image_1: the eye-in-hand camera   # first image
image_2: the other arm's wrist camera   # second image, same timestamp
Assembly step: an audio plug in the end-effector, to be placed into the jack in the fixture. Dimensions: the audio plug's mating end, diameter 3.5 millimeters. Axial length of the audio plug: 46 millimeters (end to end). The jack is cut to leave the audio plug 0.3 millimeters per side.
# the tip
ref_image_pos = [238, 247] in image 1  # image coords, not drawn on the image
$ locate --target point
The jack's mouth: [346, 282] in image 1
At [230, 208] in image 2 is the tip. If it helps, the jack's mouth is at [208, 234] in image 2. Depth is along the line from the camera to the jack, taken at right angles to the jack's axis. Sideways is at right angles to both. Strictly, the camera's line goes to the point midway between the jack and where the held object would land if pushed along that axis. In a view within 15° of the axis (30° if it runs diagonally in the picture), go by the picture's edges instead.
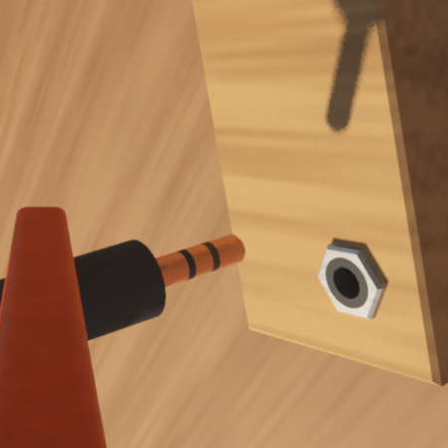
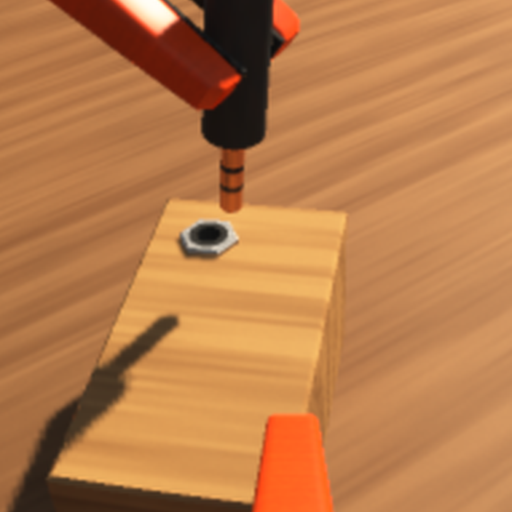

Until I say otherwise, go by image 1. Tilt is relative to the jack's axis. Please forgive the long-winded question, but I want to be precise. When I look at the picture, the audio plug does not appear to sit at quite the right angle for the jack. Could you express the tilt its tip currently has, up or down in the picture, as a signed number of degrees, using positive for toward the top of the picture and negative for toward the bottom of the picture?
-4°
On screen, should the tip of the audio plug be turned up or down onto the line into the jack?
up
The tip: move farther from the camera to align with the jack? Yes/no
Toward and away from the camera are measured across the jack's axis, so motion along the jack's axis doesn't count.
no
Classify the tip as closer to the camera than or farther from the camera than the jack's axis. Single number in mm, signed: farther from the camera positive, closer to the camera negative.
2.3
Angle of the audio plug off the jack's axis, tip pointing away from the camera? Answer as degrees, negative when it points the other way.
-4
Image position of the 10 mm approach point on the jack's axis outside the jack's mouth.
[289, 309]
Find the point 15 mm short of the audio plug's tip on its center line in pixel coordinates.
[135, 280]
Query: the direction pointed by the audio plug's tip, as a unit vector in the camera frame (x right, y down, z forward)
[0.88, -0.18, 0.44]
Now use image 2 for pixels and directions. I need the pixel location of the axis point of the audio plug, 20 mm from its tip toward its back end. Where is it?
[235, 96]
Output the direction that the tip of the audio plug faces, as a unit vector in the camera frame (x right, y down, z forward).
[-0.07, 0.75, 0.66]
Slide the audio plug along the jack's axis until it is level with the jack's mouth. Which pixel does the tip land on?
[234, 264]
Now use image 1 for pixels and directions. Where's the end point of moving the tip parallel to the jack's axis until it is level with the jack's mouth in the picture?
[301, 221]
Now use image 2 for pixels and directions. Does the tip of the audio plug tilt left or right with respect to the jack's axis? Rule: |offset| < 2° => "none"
left
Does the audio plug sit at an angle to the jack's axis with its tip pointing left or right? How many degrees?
5° left
